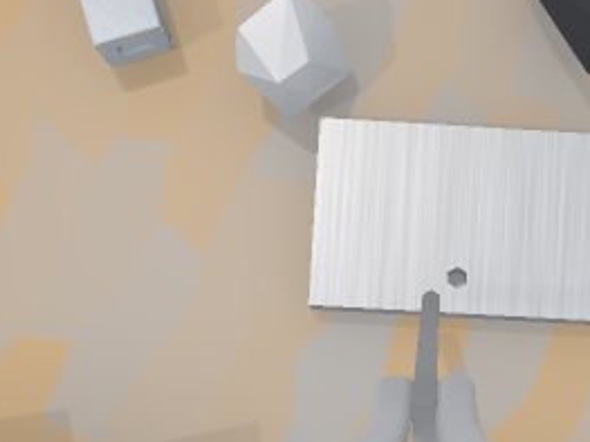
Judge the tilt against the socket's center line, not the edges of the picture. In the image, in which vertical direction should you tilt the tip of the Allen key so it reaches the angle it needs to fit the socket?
Down

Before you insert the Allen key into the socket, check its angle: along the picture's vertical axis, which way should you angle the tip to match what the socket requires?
Down

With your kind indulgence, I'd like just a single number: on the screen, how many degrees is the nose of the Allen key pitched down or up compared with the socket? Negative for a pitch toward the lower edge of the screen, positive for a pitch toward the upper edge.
+26°

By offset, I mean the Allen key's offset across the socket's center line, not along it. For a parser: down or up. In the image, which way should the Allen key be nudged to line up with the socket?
up

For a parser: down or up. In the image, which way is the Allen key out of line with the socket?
down

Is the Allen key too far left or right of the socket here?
left

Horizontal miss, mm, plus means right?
-5.5 mm

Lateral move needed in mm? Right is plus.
5.5 mm
